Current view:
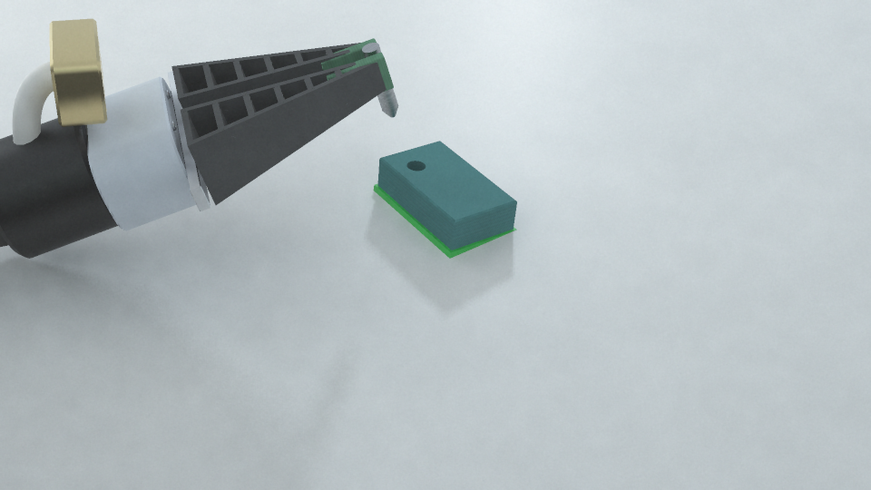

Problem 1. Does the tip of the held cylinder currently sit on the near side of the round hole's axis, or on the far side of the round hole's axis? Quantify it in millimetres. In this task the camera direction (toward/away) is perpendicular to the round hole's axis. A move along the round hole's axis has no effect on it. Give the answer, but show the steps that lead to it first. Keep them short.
Leading end at (392, 116), round hole at (416, 165)
Gap along the axis ≈ 33.5 mm
Pushed straight in, it lands at (389, 167)
Its miss has a component of 3.9 px to the near side
Scale that way ≈ 0.92 px/mm
Offset = 3.9 / 0.92 = 4.2 mm
Final answer: near side, 4.2 mm
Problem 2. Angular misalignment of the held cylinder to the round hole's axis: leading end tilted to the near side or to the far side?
far side
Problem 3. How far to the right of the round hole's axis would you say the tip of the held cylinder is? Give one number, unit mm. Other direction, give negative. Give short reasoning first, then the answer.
Leading end at (392, 116), round hole at (416, 165)
Gap along the axis ≈ 33.5 mm
Pushed straight in, it lands at (389, 167)
Its miss has a component of 26.7 px left
Scale that way ≈ 1.75 px/mm
Offset = 26.7 / 1.75 = 15.3 mm
Final answer: -15.3
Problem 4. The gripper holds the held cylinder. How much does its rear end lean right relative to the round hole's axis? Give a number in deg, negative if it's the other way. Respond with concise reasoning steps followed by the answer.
Leading end at (392, 116)
30 mm back along its center line: (378, 70)
If it were straight, that would be at (396, 67)
The difference has a component of 17.8 px left
At about 1.86 px/mm, that's 17.8 / 1.86 = 9.6 mm
Its rear end leans asin(9.6 / 30) = 19° that way, so its leading end points right
Final answer: -19
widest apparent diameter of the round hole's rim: 19 px
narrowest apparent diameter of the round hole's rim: 10 px
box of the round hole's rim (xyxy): [406, 160, 425, 170]
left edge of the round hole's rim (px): (406, 165)
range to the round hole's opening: 66.6 cm
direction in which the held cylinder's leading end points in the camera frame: [0.24, 0.74, 0.63]
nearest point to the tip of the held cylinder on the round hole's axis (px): (420, 114)
